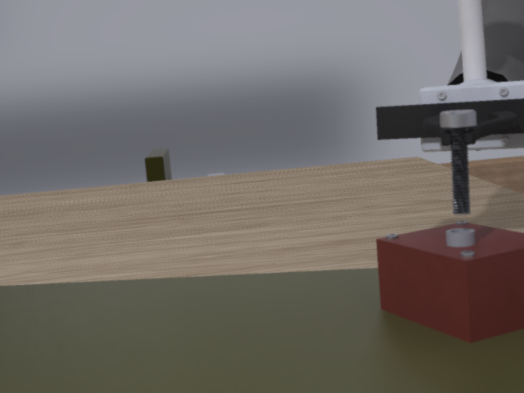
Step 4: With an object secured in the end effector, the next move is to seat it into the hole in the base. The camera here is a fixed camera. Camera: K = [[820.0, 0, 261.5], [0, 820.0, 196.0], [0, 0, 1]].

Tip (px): x=461, y=213
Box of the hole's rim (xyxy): [450, 229, 469, 232]
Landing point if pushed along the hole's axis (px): x=462, y=233
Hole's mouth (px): x=460, y=230
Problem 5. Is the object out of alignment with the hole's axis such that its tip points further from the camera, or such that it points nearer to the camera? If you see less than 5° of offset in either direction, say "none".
none
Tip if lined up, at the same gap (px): x=459, y=211
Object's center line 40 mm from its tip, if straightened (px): x=456, y=122
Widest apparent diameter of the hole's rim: 19 px
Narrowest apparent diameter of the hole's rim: 4 px
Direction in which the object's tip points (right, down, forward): [0.07, 0.99, 0.15]
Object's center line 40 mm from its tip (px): x=458, y=122
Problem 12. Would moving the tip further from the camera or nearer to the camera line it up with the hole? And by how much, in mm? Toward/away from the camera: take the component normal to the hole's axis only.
Can't tell exactly from this view: somewhere between 2.0 mm further and 12.0 mm further. I'd look again from closer, or from another side.
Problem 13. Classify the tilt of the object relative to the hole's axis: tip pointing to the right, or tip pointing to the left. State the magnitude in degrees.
Left, 1°
